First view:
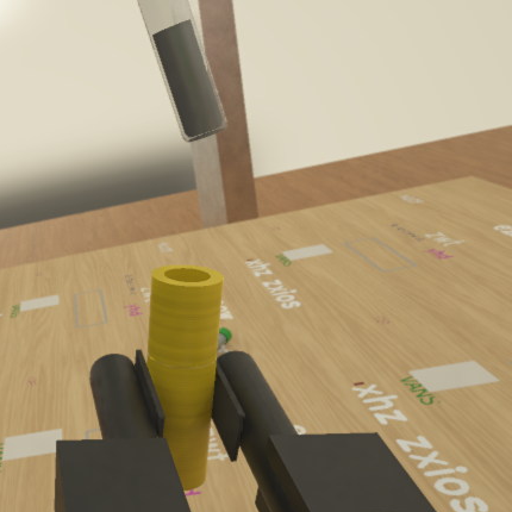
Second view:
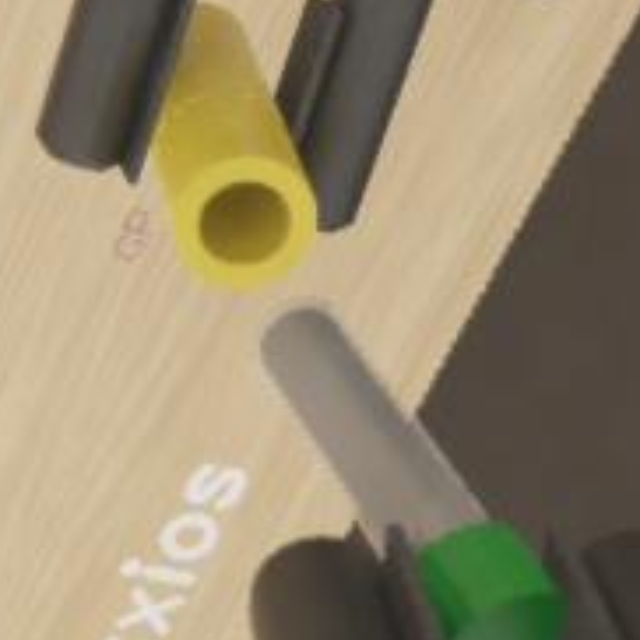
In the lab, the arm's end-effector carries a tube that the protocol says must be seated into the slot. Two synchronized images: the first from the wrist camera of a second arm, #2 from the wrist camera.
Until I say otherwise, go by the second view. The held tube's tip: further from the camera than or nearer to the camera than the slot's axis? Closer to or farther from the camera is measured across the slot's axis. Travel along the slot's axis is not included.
nearer
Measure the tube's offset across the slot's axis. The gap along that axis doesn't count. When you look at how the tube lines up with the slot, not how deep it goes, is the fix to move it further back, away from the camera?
Yes
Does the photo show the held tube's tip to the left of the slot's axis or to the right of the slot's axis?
right
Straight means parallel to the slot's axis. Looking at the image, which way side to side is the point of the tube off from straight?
Left
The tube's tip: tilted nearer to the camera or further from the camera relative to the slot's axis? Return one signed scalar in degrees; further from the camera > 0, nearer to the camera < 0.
-18
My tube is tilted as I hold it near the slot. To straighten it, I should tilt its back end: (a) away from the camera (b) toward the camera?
b
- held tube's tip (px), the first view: (206, 135)
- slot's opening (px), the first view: (187, 275)
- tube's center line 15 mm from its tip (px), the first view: (182, 61)
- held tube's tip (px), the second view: (290, 331)
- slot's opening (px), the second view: (244, 223)
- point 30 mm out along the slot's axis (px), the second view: (289, 361)
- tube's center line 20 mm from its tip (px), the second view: (393, 478)
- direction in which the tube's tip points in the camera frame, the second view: [-0.32, -0.62, 0.71]
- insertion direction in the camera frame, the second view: [-0.02, -0.48, 0.88]
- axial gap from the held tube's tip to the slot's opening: 30.1 mm
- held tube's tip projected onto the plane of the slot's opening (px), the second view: (245, 195)
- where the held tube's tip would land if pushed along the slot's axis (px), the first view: (195, 279)
